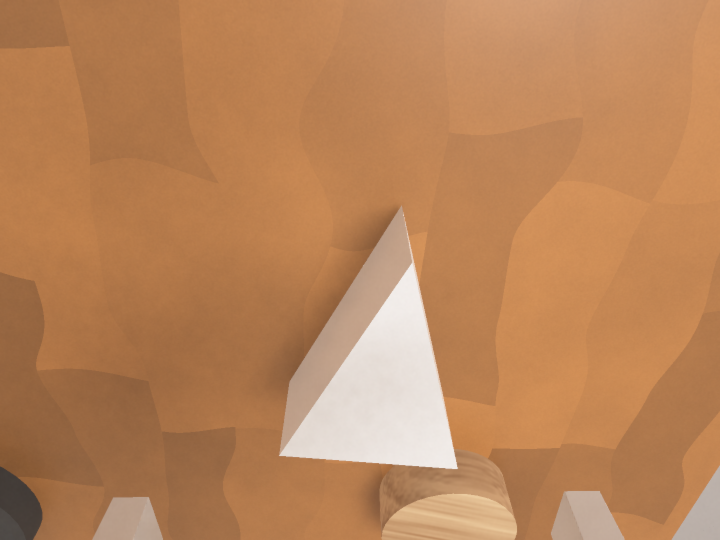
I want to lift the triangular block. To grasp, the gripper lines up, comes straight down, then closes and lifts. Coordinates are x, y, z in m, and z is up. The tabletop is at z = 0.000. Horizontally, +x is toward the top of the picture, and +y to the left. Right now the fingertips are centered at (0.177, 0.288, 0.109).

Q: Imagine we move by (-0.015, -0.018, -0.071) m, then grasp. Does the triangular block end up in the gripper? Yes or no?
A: Yes
